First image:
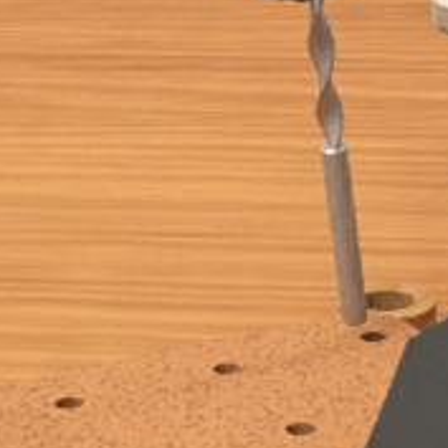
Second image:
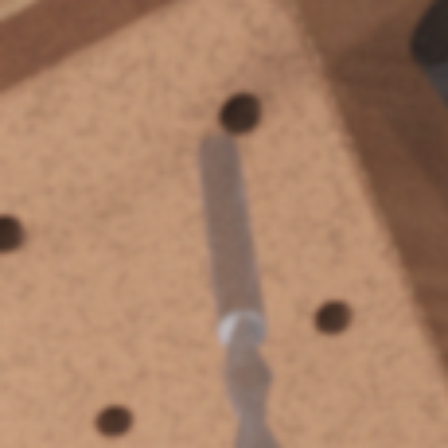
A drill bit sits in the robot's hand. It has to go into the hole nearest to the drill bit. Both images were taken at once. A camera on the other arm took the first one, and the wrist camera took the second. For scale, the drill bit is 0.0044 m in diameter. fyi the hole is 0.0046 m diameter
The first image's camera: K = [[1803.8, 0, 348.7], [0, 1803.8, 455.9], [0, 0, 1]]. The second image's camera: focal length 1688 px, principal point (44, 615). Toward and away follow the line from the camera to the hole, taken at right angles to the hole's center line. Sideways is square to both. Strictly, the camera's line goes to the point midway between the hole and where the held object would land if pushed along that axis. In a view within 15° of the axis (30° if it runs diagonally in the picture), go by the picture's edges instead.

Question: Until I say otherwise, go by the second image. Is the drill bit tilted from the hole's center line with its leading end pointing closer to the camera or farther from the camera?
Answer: Closer
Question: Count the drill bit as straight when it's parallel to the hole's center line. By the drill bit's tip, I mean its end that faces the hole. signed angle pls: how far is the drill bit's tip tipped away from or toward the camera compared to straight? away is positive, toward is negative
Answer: -2°
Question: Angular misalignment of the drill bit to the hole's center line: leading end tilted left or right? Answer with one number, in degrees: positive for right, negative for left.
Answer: 7
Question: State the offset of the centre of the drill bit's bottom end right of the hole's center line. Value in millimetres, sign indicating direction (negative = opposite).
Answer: -3.5
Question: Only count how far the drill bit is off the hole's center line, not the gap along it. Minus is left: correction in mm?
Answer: 3.5 mm
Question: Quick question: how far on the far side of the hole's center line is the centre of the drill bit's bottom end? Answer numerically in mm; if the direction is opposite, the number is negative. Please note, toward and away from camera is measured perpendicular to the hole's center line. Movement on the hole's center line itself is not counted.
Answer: 0.7
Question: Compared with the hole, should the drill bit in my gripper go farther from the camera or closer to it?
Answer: It should go closer to the camera.
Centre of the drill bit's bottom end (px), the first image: (355, 321)
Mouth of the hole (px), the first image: (373, 336)
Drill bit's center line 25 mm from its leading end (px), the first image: (338, 182)
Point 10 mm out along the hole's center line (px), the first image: (372, 281)
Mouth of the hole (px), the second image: (240, 114)
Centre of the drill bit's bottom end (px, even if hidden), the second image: (217, 150)
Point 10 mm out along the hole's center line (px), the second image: (259, 157)
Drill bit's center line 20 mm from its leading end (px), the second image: (233, 262)
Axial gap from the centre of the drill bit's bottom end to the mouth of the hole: 3.7 mm
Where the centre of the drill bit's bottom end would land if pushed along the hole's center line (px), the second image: (211, 135)
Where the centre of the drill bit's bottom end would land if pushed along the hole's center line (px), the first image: (356, 342)
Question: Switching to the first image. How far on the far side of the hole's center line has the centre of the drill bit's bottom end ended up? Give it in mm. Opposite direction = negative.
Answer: -2.2
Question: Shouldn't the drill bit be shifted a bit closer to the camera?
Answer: No
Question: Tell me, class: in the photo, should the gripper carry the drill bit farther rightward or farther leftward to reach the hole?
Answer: It should carry it farther rightward.
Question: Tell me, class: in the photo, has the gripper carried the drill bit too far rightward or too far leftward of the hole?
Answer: It has carried it too far leftward.
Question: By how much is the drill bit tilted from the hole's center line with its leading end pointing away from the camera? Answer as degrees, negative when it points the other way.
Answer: 5
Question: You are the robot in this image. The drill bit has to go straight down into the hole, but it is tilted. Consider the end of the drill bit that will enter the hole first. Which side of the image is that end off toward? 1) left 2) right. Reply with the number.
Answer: 2
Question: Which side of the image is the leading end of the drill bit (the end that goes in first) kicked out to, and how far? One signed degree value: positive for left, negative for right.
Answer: -5°
